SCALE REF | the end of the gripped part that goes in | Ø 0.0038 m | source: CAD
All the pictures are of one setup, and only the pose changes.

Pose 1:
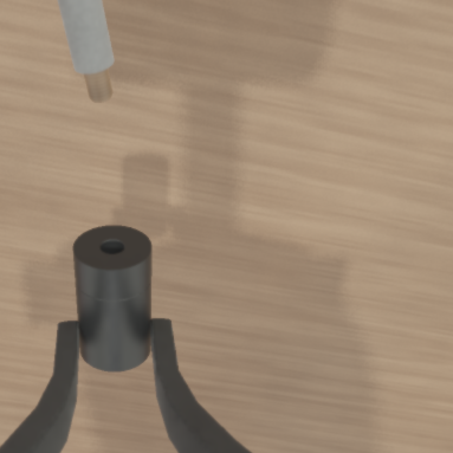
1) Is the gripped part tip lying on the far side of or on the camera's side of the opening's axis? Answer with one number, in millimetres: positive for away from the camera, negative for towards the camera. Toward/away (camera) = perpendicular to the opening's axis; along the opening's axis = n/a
0.5
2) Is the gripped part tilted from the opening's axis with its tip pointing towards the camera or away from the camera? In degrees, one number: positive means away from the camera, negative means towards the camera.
3
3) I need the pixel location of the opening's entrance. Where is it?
(112, 246)

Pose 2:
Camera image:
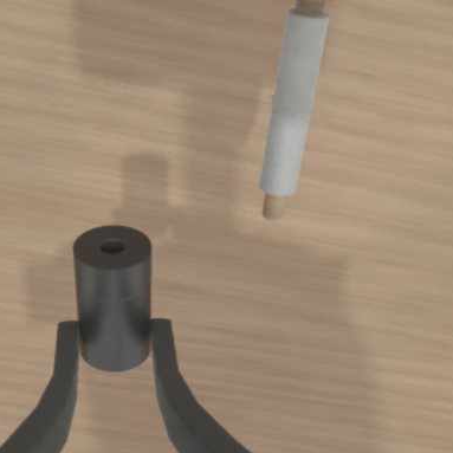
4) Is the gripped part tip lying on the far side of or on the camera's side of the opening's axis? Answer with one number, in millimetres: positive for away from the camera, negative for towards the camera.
4.3
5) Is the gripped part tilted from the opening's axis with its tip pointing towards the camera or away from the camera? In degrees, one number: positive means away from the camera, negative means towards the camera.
-4
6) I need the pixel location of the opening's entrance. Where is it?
(112, 246)

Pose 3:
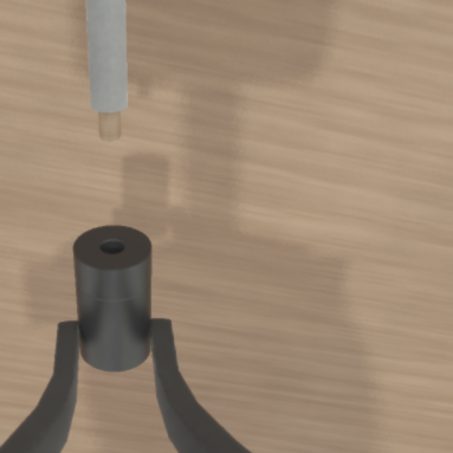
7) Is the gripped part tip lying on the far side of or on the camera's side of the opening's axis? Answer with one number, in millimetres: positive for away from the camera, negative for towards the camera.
6.8
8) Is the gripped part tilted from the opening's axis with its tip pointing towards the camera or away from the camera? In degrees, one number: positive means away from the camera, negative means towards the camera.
-5
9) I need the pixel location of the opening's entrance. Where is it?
(112, 246)

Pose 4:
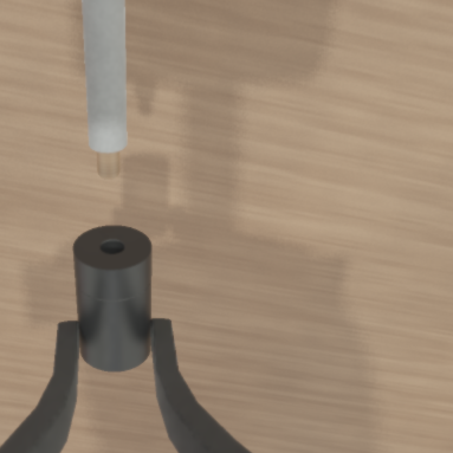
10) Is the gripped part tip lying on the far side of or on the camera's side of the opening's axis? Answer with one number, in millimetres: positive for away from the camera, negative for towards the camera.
-0.1
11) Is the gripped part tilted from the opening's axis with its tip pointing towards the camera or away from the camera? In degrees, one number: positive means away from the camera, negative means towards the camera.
0
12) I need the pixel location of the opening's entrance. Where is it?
(112, 246)

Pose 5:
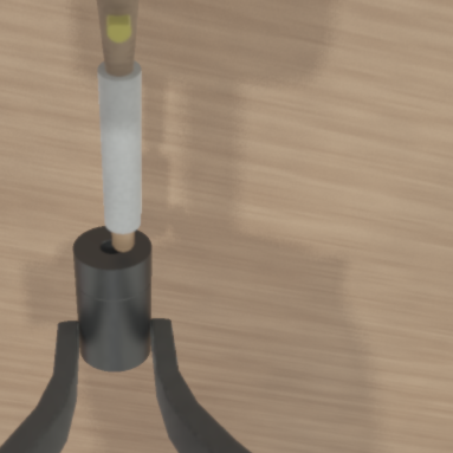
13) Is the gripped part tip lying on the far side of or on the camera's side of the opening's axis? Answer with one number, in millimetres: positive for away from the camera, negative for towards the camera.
-2.0
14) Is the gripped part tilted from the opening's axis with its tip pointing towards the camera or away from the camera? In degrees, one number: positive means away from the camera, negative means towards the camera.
10
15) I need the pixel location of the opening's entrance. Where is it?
(112, 246)

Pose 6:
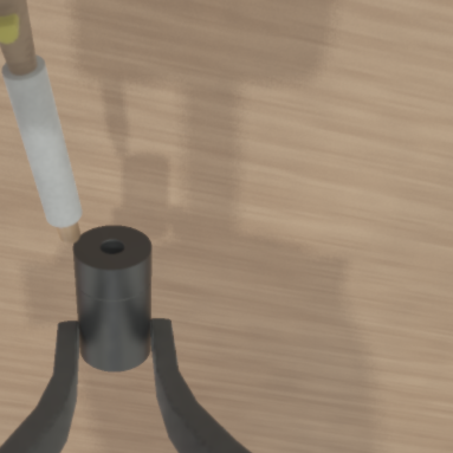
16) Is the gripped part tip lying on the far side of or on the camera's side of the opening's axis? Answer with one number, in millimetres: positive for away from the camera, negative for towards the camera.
-1.0
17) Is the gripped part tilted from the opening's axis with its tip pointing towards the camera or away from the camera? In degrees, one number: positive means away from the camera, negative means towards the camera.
12
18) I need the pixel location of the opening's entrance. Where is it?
(112, 246)

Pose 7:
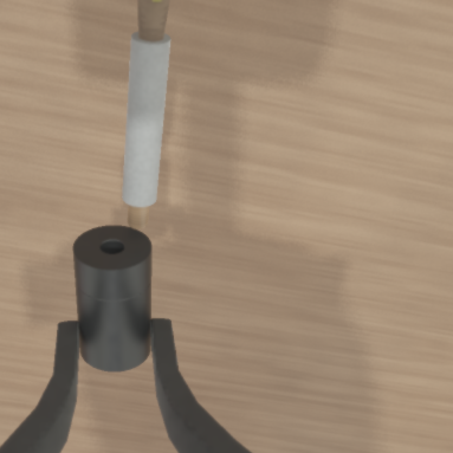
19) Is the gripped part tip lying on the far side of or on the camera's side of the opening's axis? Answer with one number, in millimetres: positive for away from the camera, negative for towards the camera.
5.9
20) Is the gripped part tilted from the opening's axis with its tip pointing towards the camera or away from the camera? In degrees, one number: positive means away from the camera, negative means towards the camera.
0
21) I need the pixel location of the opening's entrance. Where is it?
(112, 246)

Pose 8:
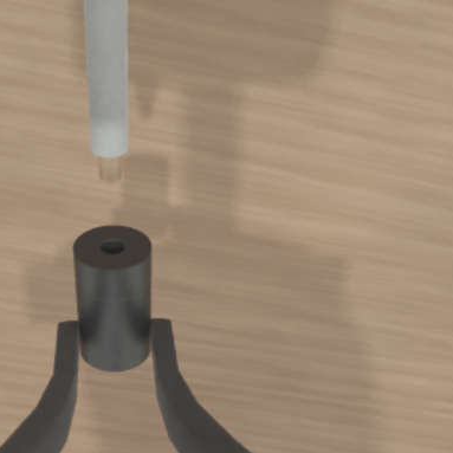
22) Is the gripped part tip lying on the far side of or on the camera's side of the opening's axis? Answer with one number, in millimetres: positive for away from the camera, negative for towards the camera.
0.0
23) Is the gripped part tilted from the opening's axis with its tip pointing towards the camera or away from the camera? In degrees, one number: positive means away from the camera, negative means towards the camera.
0
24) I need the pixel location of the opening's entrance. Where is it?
(112, 246)
